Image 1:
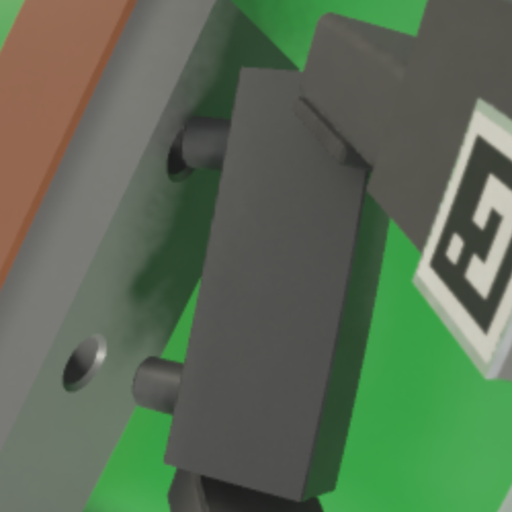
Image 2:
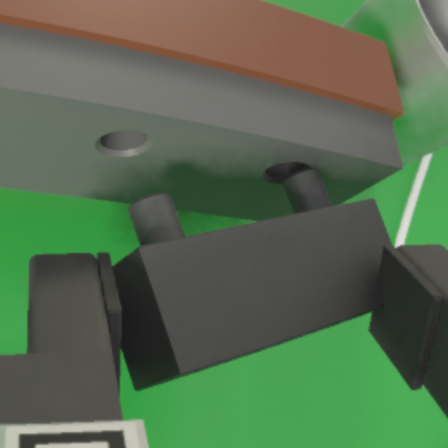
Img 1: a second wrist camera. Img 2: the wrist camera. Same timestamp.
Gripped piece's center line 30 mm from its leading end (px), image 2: (280, 327)
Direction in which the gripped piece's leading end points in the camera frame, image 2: [-0.30, -0.94, 0.17]

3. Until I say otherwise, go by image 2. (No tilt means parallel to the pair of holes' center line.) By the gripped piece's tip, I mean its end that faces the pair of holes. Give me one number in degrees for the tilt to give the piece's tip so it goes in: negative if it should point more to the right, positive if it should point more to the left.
-13°

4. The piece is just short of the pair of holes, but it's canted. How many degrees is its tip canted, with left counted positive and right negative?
+13°

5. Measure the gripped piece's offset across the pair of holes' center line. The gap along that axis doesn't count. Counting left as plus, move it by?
3.2 mm
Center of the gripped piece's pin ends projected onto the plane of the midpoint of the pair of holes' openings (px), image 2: (225, 156)
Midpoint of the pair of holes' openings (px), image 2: (210, 158)

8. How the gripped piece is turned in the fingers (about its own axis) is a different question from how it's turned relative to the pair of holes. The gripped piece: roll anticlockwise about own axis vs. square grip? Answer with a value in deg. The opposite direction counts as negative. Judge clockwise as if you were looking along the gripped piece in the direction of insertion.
-21
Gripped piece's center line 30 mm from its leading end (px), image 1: (343, 291)
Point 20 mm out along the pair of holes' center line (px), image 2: (221, 250)

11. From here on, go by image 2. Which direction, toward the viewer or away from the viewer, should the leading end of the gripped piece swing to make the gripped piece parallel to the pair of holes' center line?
Away

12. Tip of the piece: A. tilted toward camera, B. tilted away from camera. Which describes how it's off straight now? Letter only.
A
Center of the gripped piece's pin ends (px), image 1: (168, 260)
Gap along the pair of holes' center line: 6.7 mm

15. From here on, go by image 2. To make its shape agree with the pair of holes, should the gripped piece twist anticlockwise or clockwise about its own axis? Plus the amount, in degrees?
Clockwise, 1°
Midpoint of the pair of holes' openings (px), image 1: (135, 258)
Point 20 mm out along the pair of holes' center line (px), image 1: (232, 311)
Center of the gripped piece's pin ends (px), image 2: (230, 186)
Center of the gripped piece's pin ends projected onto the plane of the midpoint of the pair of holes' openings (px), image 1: (136, 243)
